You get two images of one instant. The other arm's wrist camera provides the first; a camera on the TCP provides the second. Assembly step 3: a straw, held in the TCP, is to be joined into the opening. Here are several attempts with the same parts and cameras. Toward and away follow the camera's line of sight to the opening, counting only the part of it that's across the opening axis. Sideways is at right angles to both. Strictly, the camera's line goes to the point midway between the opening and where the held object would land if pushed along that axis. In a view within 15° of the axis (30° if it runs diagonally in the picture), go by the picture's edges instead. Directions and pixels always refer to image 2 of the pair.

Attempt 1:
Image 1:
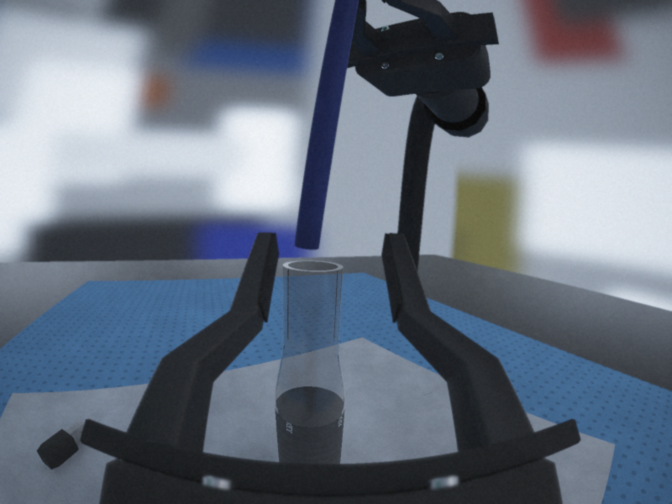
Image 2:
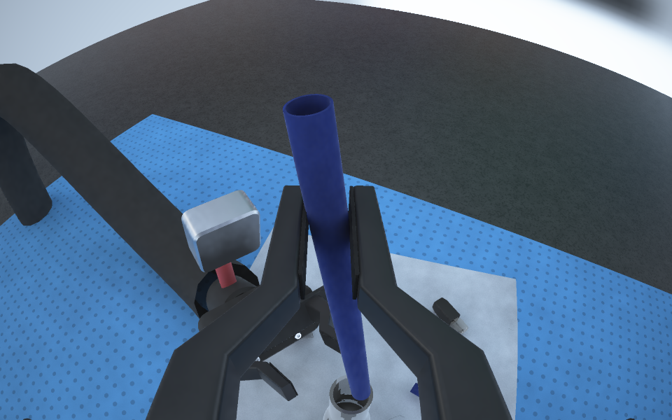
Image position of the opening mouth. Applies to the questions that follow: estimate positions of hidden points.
[351, 394]
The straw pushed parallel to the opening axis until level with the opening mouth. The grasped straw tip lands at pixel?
[360, 395]
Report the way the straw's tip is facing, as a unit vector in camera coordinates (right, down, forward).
[0.12, 0.73, 0.67]

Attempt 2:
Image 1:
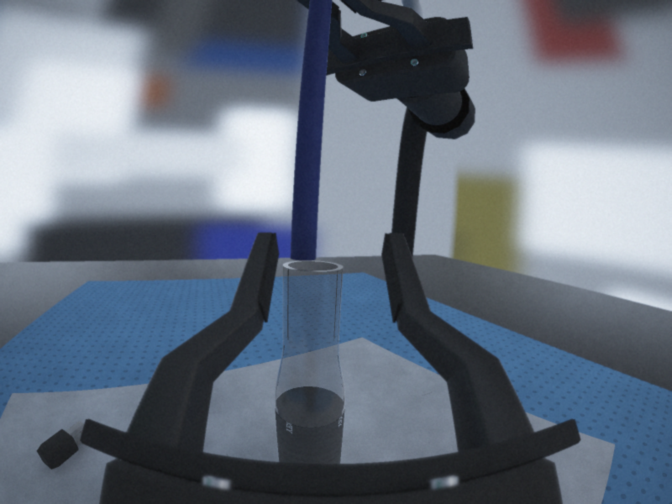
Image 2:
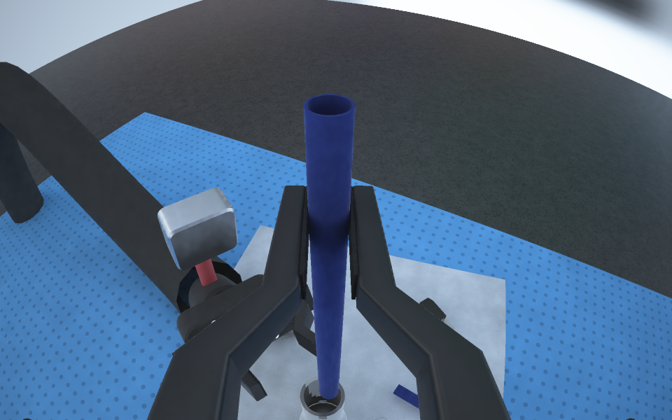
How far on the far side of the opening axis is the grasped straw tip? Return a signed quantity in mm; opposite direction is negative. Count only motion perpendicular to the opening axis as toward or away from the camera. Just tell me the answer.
2.1
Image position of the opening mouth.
[322, 395]
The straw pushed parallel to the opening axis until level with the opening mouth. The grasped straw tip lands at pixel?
[328, 392]
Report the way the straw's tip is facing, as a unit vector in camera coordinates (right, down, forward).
[-0.02, 0.73, 0.68]

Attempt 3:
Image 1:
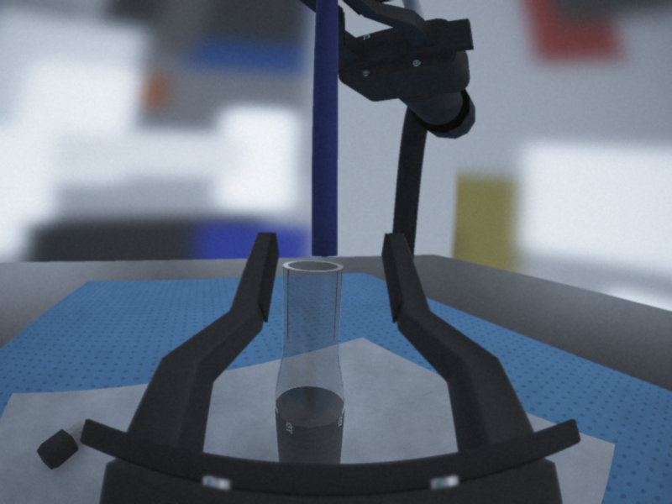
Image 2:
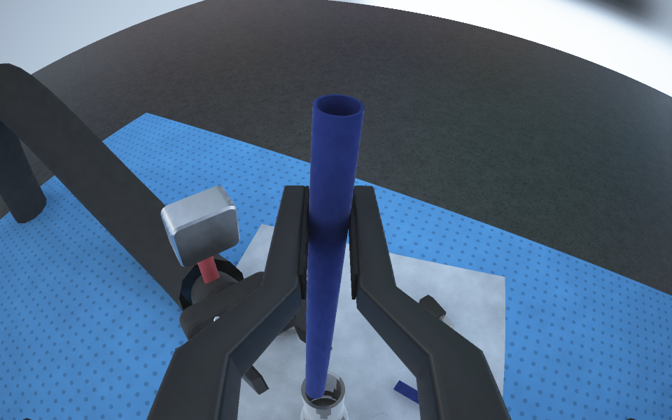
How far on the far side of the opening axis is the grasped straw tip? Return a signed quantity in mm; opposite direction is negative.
-1.5
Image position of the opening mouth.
[323, 389]
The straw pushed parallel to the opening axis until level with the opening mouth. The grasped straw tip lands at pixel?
[315, 392]
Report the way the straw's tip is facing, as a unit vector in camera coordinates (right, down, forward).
[-0.07, 0.73, 0.68]

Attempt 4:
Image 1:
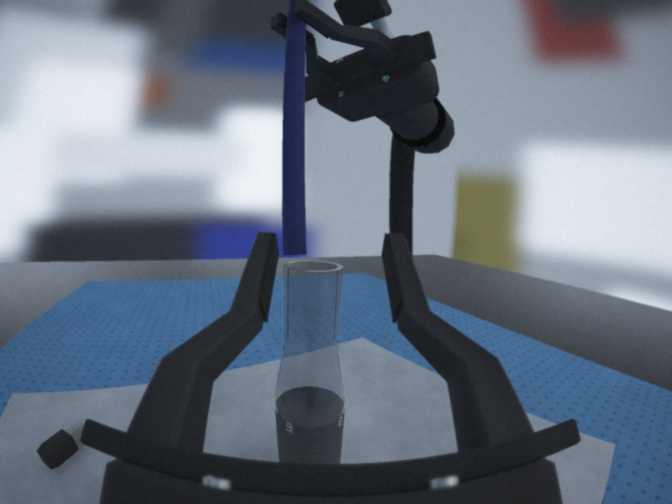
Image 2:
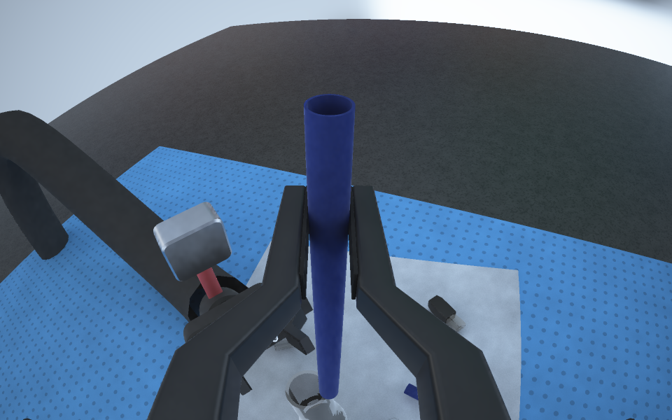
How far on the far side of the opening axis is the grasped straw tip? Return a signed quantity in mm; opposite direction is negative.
-6.4
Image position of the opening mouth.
[306, 389]
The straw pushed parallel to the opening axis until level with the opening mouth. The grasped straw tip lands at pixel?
[329, 392]
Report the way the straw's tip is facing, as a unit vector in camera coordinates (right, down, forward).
[-0.02, 0.73, 0.68]

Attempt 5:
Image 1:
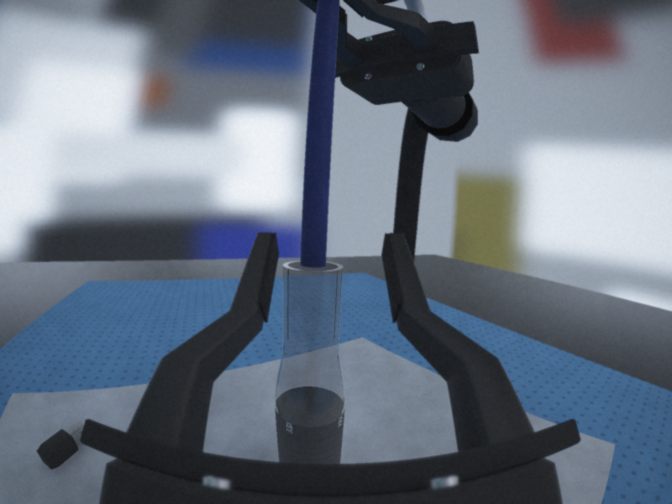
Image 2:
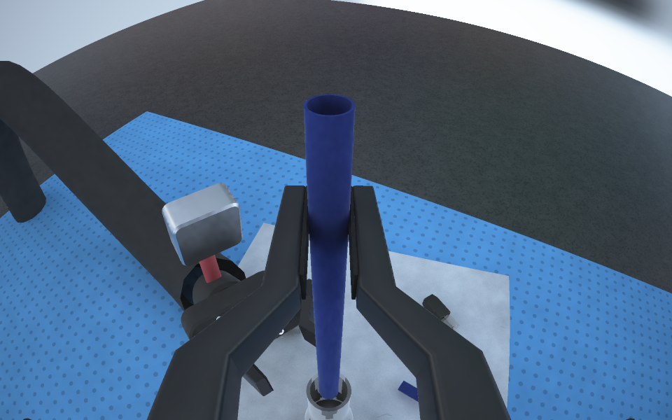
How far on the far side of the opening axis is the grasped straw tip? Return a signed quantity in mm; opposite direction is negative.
0.0
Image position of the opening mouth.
[328, 390]
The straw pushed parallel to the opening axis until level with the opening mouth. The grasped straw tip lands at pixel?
[328, 390]
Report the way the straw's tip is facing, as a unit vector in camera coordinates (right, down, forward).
[-0.02, 0.73, 0.68]
